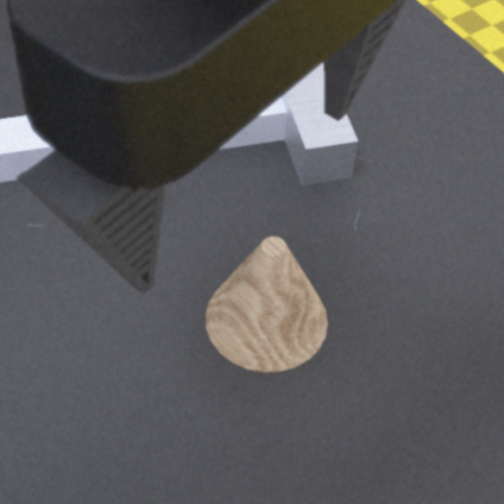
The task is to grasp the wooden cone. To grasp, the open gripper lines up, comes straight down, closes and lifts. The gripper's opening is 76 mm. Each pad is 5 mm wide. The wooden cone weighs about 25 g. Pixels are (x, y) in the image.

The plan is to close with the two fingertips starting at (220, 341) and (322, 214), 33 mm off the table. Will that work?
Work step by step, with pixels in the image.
Way in: clear.
The fingers overlap it by 17 mm from their tips.
Width at the pads: 23 mm
Once gripped, the pads press on it about 25° from head-on.
Weight: about 25 g
Center of mass: (268, 298), 2 mm horizontally from the middle of where it's gripped
The pads can hold that.
Answer: Yes
